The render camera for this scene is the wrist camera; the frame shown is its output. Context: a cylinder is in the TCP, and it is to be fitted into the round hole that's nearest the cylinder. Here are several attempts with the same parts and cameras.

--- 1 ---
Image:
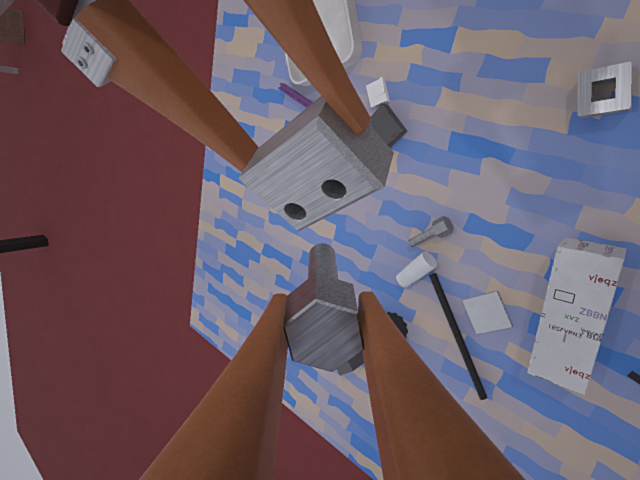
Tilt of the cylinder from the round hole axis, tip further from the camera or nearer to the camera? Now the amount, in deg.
Further, 32°
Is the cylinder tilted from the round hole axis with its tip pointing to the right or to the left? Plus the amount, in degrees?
Left, 7°
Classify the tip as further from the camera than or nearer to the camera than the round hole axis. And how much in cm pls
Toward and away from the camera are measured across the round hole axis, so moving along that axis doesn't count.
Further, 0.1 cm

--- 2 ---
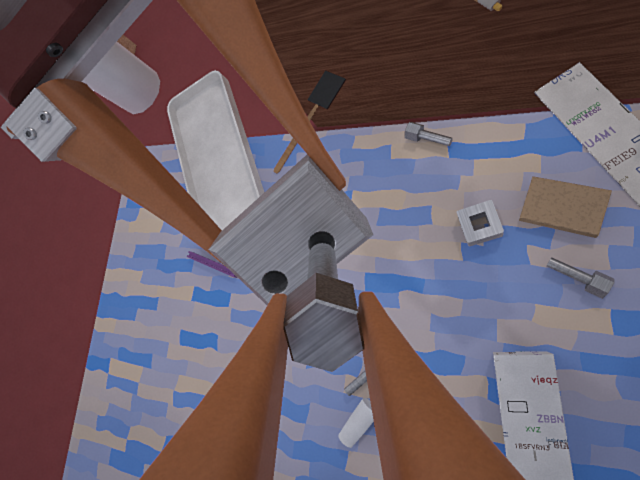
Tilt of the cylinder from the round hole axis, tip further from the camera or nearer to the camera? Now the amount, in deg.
0°
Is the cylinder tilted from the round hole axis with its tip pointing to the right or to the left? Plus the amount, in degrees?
0°
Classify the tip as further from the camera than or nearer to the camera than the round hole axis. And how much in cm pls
0.0 cm

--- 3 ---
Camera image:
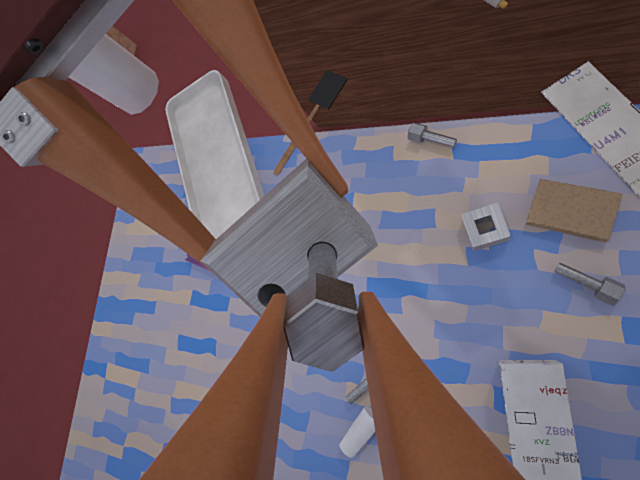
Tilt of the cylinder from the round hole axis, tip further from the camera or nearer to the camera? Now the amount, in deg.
0°
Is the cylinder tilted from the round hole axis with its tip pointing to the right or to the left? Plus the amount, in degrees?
0°
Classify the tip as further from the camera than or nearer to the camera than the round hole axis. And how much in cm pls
0.0 cm

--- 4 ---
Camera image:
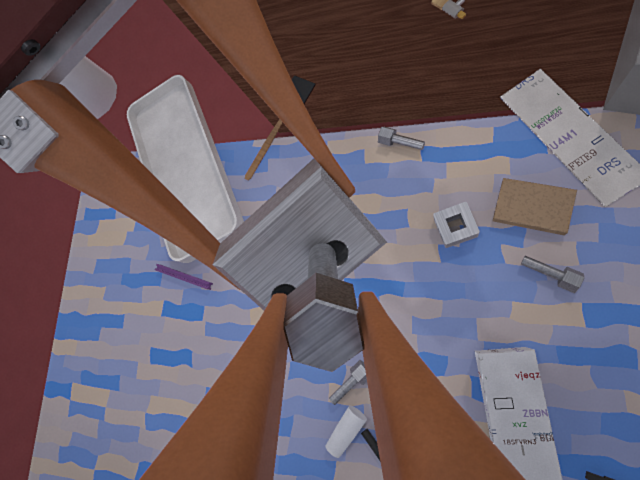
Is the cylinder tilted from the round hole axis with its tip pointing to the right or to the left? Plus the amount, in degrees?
Right, 6°
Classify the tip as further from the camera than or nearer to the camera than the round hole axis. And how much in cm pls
Nearer, 0.2 cm

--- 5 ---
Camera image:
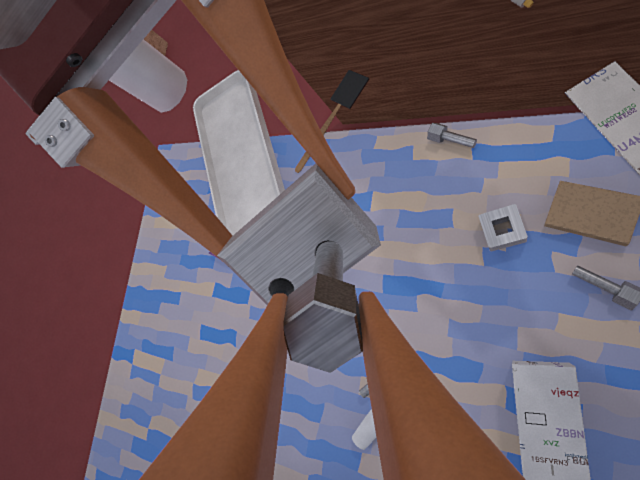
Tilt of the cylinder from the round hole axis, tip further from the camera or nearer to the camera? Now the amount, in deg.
Nearer, 1°
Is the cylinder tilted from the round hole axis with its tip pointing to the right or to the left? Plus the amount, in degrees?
0°
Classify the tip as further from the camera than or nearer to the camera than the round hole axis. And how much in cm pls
Nearer, 0.4 cm

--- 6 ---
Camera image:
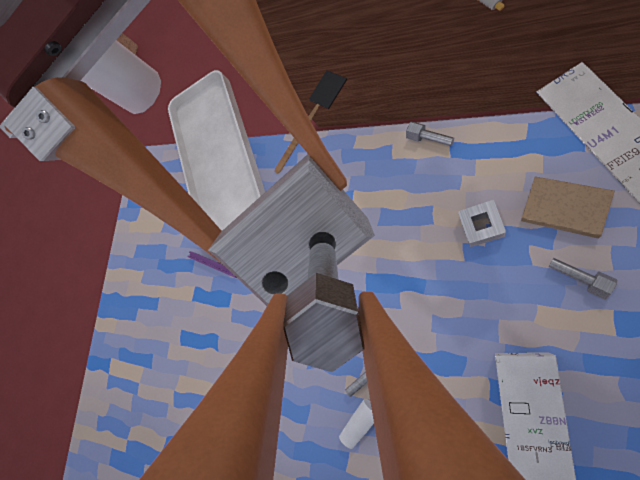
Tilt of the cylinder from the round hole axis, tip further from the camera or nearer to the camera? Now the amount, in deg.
0°
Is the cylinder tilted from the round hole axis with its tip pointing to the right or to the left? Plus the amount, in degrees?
0°
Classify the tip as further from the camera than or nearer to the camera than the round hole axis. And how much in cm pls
0.0 cm

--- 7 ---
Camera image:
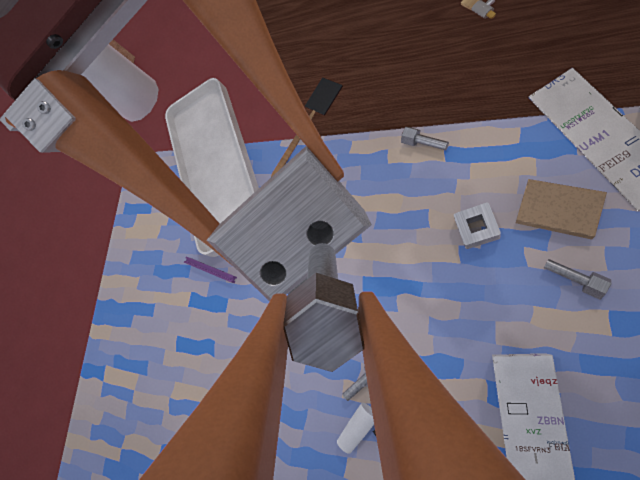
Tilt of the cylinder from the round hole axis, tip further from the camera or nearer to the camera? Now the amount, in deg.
Nearer, 2°
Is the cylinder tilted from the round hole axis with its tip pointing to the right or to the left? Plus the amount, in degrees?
Right, 1°
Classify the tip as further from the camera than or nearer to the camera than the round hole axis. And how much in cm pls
Further, 0.4 cm

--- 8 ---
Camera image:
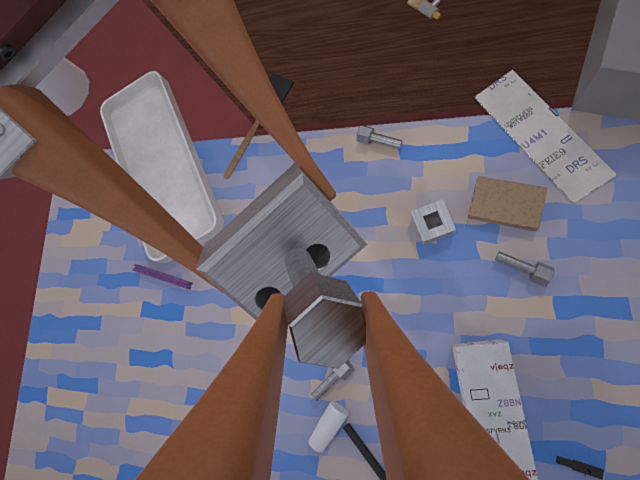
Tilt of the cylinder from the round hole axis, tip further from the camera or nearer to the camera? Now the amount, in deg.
Further, 2°
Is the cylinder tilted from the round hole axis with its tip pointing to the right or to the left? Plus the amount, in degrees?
Left, 3°
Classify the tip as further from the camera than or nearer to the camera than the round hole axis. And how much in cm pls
Nearer, 0.3 cm
